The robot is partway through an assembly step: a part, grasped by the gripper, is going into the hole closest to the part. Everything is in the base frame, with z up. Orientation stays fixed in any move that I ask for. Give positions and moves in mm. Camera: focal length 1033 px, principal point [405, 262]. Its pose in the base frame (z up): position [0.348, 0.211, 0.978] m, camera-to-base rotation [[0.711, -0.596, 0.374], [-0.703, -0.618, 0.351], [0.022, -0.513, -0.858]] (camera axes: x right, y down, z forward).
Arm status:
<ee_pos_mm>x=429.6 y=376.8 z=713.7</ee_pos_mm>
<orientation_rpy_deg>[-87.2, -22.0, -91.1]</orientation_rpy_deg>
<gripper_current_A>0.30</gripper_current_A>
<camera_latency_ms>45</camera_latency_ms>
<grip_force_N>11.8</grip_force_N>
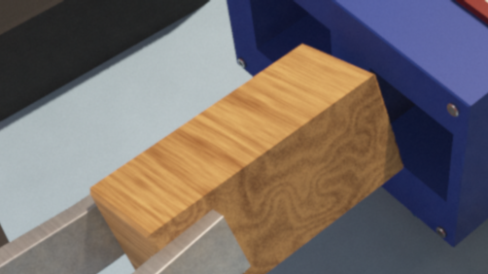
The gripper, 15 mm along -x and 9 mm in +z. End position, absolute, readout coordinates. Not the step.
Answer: x=414.6 y=376.8 z=722.7
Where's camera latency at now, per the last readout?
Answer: 45 ms
